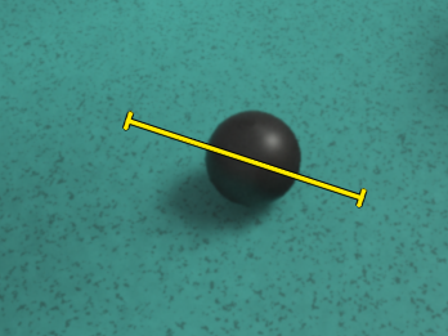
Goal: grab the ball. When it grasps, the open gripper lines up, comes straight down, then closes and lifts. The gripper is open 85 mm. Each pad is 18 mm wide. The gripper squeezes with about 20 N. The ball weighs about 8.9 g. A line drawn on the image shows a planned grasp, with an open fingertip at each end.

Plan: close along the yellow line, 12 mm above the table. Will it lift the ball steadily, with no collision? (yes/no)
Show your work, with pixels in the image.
Open fingertips: [128, 120] and [361, 197]
Way in: clear.
The fingers overlap it by 18 mm from their tips.
Width at the pads: 29 mm
Once gripped, the pads press on it head-on.
Weight: about 8.9 g
Center of mass: [253, 158], 1 mm horizontally from the middle of where it's gripped
The pads can hold that.
Answer: yes
